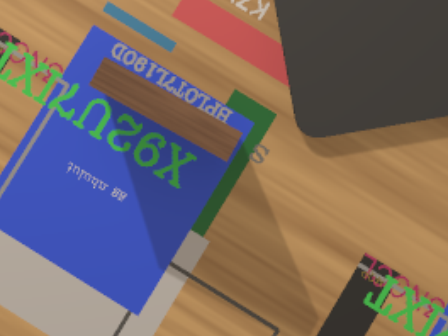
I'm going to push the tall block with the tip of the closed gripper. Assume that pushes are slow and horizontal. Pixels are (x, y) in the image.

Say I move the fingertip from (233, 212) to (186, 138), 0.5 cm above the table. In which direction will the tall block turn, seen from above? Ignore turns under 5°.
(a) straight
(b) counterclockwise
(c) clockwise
b
